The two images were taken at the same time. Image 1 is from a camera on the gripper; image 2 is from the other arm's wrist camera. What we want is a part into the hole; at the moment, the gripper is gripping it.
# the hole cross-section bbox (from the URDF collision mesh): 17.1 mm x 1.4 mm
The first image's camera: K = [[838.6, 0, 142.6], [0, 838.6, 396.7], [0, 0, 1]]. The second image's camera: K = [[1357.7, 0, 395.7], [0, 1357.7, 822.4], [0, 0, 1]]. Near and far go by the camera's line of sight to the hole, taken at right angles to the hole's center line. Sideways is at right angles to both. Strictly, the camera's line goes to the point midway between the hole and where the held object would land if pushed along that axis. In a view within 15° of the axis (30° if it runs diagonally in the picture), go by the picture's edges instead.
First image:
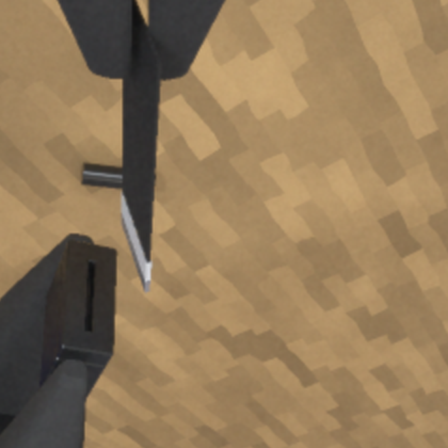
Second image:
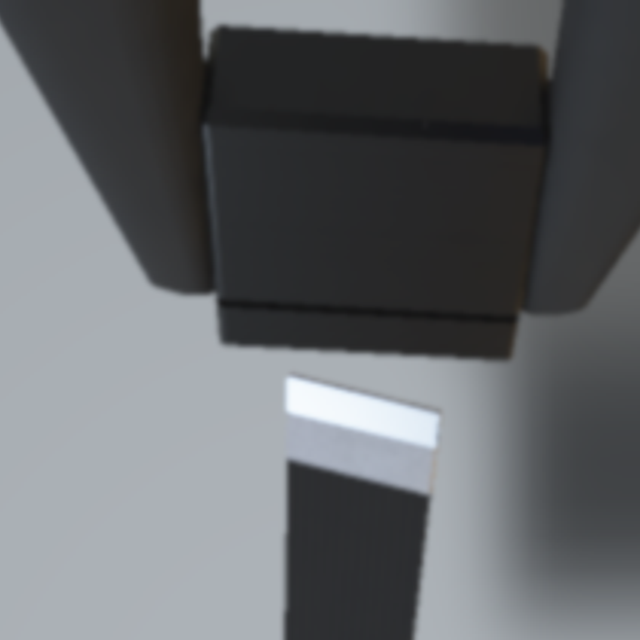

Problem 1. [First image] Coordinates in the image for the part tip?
(135, 256)

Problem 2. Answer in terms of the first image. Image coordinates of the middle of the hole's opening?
(90, 295)

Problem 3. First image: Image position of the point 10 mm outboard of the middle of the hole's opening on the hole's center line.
(103, 269)

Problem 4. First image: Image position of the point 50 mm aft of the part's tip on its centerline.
(140, 55)

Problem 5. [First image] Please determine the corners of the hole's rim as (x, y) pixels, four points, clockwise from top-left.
(89, 260), (95, 261), (92, 330), (85, 329)

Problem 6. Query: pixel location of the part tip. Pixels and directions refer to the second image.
(364, 393)

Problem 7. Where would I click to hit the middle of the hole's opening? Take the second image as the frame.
(368, 311)

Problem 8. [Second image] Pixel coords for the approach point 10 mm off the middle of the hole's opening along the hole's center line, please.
(364, 387)

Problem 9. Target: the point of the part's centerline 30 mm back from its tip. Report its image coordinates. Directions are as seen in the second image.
(349, 612)

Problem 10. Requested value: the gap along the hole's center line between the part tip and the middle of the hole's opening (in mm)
16.2 mm

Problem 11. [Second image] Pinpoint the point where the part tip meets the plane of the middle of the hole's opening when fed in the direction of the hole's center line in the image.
(369, 273)

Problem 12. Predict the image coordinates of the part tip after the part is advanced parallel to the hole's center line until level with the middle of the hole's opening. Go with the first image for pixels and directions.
(112, 299)

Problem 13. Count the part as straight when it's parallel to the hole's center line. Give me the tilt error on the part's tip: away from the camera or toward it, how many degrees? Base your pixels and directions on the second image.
Away from the camera, 16°

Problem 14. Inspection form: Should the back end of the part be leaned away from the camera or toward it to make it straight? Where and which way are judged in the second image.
The back end should be leaned 16° away from the camera.

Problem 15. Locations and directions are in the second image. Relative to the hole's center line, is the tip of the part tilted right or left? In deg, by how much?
Right, 1°

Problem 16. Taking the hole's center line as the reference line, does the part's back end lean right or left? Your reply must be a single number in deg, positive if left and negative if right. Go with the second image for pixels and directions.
1

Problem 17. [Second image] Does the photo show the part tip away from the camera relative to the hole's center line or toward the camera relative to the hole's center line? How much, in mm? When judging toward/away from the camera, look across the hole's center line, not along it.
Away, 4.7 mm

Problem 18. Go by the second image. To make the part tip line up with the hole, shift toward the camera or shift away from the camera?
Toward

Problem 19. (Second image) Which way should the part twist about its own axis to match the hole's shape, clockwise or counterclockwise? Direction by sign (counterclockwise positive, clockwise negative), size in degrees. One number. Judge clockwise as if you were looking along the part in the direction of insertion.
-17

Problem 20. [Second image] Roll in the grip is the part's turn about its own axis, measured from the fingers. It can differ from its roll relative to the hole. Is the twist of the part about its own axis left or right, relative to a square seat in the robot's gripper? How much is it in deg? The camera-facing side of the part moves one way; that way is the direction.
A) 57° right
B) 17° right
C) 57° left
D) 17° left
D
